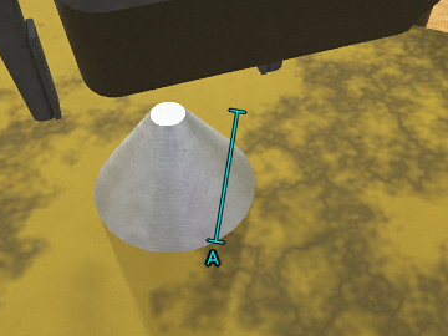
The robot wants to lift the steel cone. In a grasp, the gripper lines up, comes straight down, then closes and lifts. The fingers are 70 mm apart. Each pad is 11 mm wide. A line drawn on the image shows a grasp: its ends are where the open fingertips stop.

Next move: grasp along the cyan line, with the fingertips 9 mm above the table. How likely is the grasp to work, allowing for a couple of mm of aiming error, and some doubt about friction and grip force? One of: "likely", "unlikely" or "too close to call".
unlikely
